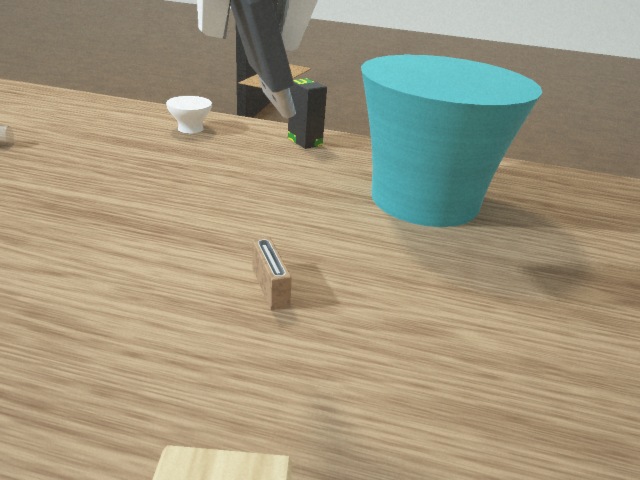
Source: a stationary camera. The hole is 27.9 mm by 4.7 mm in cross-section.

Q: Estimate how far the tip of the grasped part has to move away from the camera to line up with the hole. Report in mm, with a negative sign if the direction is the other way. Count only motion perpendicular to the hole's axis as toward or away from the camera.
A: 9
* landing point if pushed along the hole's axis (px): [274, 269]

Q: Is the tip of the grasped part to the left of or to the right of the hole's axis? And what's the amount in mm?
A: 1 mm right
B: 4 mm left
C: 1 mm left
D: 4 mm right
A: A

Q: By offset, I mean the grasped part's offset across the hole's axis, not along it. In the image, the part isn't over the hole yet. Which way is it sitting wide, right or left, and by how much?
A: Right, 1 mm
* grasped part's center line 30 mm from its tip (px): [252, 13]
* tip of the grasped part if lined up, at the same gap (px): [275, 93]
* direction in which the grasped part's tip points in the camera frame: [0.21, 0.73, 0.65]
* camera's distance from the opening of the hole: 22.4 cm

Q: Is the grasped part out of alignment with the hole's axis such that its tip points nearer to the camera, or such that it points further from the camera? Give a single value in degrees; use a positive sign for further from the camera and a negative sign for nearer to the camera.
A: 8.6

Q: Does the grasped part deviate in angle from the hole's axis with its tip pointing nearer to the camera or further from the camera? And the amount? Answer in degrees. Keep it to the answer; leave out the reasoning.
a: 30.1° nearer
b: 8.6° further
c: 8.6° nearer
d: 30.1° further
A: b
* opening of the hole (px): [271, 256]
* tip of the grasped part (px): [278, 101]
